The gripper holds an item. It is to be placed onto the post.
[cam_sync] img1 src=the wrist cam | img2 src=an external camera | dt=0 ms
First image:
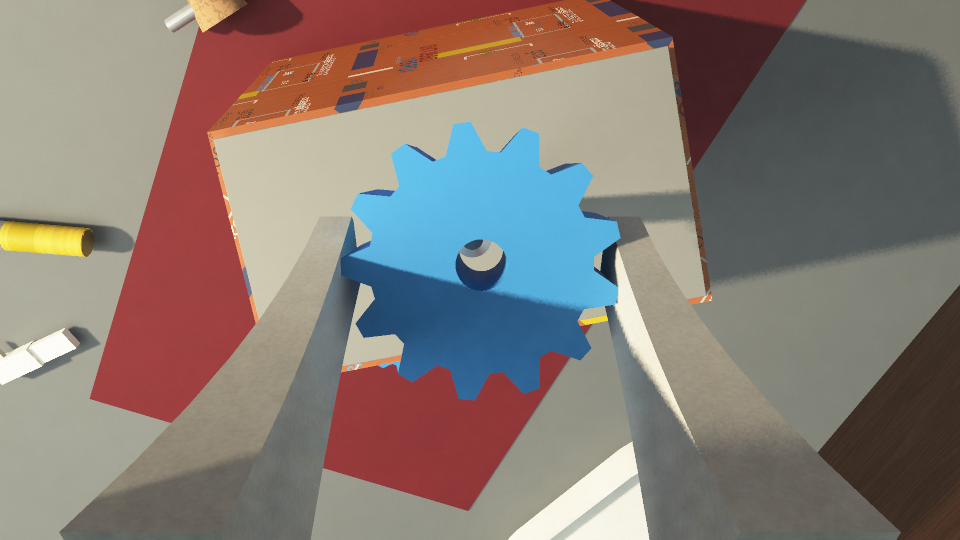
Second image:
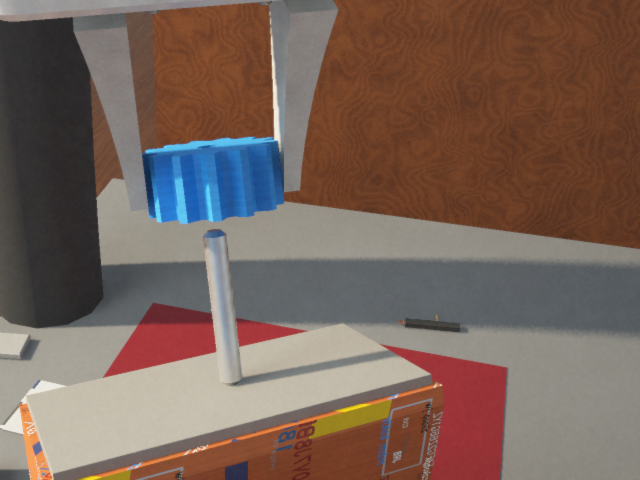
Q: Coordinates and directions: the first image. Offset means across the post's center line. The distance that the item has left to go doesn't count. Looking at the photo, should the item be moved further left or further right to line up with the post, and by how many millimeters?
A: Further left, 2 mm

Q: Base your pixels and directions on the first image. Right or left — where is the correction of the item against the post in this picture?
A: Left

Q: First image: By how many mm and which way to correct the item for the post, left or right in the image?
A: 2 mm left

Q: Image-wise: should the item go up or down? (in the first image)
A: Up
